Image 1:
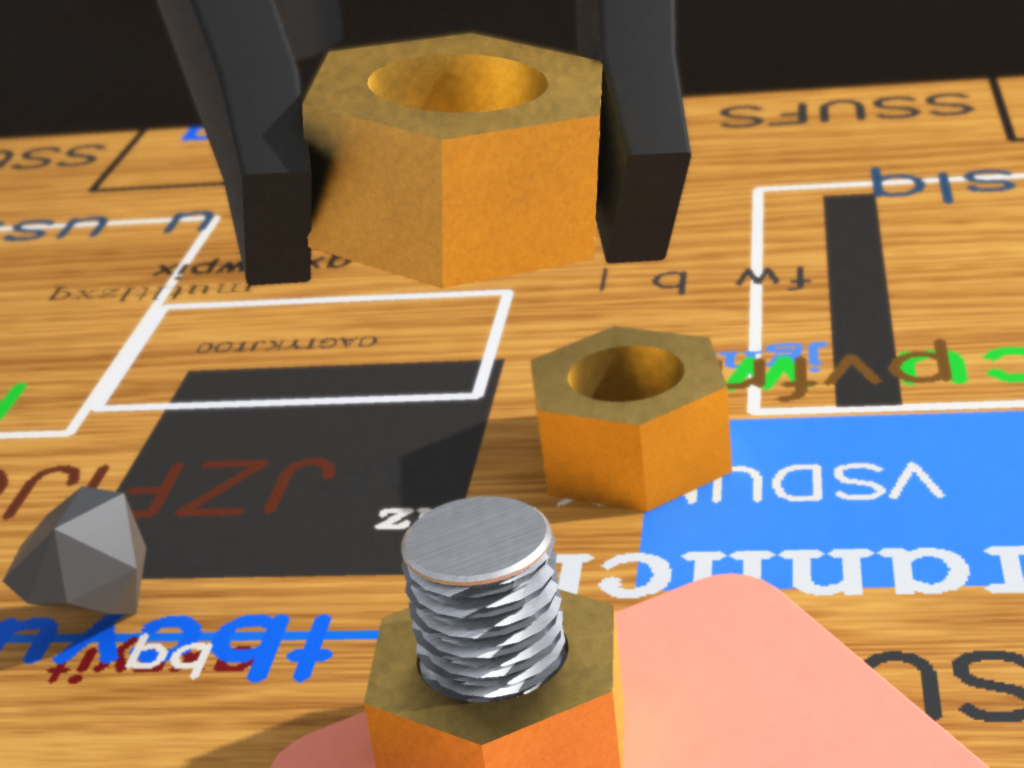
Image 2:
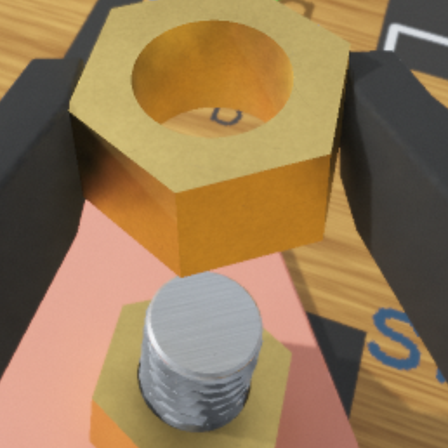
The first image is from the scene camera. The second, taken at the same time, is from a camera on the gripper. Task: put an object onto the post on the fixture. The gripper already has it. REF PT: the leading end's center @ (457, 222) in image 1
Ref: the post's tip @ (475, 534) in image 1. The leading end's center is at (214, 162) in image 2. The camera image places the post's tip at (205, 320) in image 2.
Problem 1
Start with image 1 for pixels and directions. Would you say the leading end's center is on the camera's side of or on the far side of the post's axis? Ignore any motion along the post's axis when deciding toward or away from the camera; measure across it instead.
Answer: Far side
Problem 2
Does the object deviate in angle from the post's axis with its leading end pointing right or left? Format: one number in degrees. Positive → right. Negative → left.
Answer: -7
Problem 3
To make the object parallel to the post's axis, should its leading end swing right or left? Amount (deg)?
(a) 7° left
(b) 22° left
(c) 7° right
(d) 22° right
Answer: c
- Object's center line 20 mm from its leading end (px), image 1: (458, 84)
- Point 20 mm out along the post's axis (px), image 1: (459, 421)
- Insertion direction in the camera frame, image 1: [0.11, 0.88, 0.47]
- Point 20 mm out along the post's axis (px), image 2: (216, 264)
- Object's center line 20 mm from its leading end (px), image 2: (212, 77)
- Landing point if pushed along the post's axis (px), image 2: (186, 323)
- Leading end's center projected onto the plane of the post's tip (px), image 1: (498, 526)
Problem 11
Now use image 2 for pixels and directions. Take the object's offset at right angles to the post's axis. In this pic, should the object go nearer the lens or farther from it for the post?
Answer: Farther
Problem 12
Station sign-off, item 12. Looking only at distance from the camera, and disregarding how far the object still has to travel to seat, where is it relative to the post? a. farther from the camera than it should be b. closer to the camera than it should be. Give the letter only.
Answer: b
